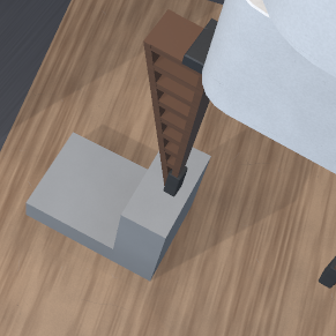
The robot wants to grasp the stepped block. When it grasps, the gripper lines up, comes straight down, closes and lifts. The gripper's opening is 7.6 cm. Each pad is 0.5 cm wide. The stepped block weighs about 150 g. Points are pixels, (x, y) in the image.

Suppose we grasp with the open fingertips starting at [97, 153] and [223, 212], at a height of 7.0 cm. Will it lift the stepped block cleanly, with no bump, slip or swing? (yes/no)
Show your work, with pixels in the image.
Way in: clear.
Between the pads: nothing. They close 0.6 cm short of it.
Answer: no
